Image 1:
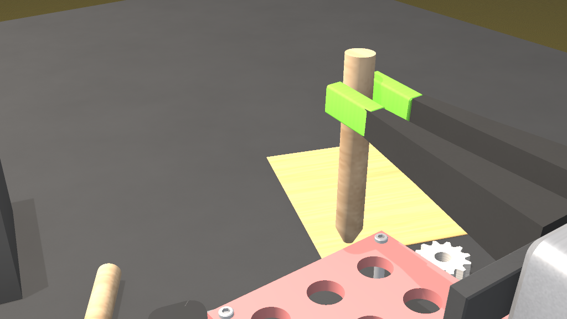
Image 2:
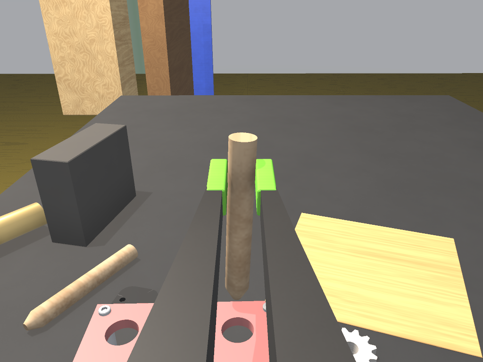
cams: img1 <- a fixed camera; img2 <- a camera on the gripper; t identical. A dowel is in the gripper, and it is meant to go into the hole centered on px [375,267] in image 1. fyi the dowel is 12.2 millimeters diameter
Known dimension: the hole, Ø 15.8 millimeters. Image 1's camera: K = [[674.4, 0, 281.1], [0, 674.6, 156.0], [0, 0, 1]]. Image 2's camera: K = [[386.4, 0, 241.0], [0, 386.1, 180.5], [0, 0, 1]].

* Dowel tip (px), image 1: (348, 240)
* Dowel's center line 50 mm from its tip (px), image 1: (354, 139)
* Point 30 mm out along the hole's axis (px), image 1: (378, 208)
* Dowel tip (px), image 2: (236, 296)
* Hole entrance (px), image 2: (237, 329)
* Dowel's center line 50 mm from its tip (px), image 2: (239, 213)
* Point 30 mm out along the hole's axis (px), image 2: (237, 280)
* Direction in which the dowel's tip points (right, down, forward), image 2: [-0.04, 0.90, 0.43]
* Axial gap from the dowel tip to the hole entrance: 4 mm
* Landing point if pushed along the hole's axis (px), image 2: (236, 303)
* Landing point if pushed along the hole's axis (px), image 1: (348, 248)
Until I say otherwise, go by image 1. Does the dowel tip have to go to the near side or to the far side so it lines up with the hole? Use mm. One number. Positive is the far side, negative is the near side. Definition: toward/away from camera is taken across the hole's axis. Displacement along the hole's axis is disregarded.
-13
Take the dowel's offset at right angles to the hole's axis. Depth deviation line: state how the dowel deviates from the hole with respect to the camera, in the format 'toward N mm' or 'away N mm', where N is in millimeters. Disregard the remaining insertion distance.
away 13 mm
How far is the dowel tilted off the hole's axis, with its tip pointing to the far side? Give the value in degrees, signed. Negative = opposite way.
-2
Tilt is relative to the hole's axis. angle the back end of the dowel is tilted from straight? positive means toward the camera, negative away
-2°
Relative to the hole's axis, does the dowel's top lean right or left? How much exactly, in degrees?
Right, 1 deg
